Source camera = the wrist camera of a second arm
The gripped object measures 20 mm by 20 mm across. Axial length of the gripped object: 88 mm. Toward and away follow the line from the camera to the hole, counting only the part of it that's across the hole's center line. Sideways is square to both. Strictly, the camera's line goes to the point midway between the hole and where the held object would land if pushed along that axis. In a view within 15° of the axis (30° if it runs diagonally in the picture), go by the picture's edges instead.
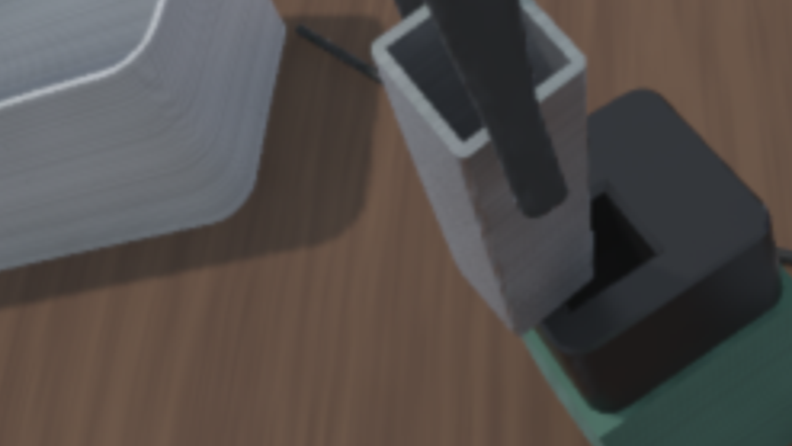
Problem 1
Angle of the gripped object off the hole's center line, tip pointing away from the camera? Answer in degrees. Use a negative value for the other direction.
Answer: 20
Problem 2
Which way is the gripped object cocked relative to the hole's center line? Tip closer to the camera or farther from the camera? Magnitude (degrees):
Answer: 20° farther
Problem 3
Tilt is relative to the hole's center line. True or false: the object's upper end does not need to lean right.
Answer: true
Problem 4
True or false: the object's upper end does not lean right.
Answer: false
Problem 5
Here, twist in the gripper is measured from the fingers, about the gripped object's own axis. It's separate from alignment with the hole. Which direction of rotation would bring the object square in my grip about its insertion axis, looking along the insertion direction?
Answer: Clockwise
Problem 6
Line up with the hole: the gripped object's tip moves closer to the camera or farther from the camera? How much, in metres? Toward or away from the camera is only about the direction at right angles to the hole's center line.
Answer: 0.003 m farther
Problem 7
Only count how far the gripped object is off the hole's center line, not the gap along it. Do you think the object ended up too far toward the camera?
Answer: Yes
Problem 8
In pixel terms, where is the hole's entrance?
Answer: (586, 244)
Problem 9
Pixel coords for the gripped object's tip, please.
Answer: (524, 269)
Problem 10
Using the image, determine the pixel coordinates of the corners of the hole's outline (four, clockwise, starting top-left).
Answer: (519, 238), (603, 186), (655, 249), (568, 306)
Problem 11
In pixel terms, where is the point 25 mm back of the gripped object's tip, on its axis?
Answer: (514, 227)
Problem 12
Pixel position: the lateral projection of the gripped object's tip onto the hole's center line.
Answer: (580, 231)
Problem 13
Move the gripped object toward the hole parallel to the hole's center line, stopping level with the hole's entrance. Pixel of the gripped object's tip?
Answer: (531, 282)
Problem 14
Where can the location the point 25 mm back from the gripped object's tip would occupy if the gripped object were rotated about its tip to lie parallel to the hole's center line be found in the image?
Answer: (486, 193)
